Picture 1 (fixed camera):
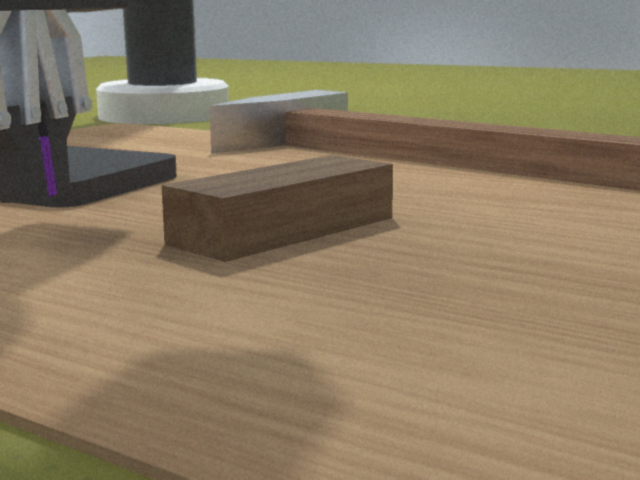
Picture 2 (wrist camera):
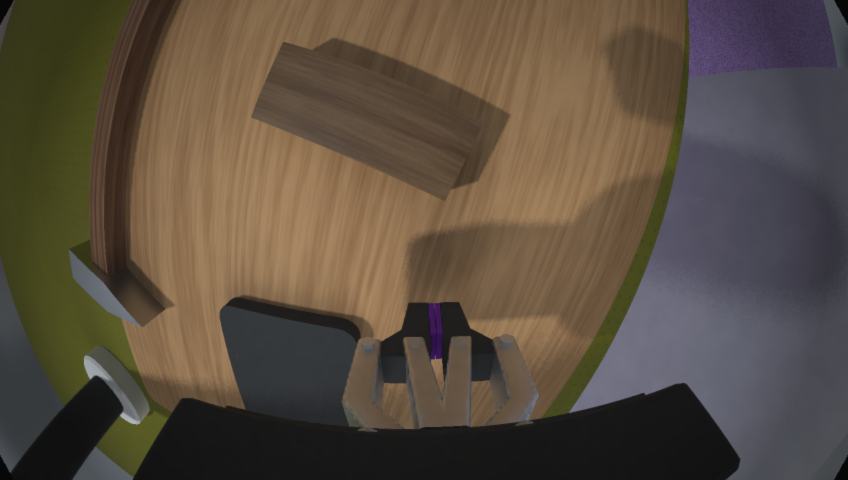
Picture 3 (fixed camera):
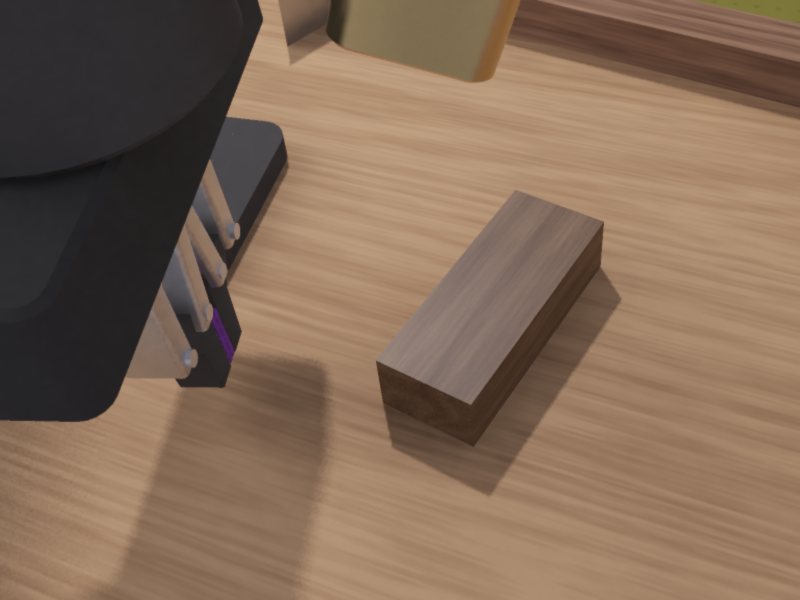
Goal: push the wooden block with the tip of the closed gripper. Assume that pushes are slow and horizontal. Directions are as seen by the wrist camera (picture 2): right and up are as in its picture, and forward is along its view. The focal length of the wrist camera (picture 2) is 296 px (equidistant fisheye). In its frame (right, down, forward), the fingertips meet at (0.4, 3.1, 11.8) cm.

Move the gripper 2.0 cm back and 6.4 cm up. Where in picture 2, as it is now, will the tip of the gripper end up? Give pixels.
(435, 144)

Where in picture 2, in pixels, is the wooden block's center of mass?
(364, 116)

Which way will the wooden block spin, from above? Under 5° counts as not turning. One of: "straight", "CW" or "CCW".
CCW

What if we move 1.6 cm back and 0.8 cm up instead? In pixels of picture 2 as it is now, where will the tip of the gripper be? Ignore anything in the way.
(435, 306)

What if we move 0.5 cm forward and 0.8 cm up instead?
(433, 293)
